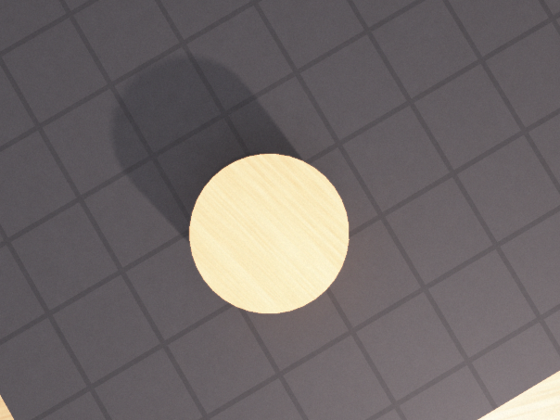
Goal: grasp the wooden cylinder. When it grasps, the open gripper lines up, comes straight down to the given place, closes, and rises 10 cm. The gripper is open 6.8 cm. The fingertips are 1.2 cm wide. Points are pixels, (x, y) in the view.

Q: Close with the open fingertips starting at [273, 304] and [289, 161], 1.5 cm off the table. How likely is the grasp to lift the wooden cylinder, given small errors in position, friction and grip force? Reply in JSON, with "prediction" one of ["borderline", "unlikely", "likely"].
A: {"prediction": "unlikely"}
